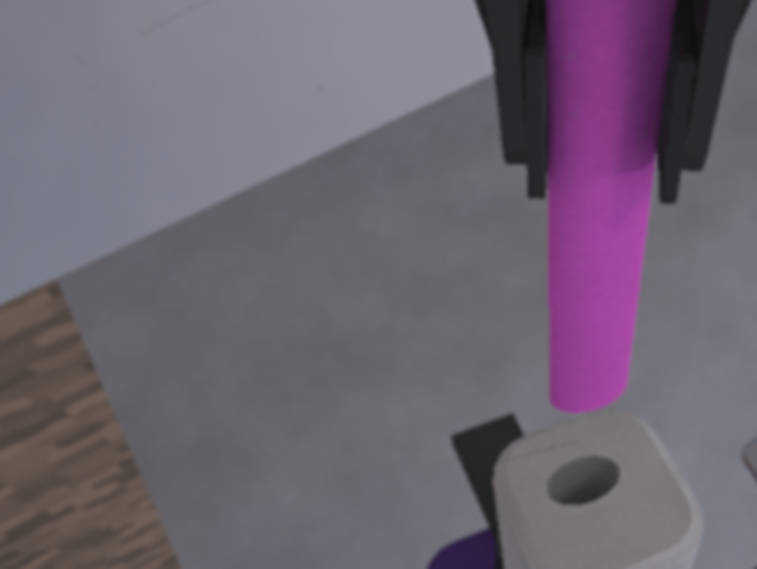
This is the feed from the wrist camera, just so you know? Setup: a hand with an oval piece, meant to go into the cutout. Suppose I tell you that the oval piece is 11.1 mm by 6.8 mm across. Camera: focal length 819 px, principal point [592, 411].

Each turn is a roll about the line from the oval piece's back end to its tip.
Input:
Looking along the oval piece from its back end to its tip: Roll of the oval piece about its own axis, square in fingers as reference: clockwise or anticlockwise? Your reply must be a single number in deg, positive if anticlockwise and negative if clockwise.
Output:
27
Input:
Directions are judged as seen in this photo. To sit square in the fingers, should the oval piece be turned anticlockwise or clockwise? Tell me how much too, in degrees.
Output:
27° clockwise
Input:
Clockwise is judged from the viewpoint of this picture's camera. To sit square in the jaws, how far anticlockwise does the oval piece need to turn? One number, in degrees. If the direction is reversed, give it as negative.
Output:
-27
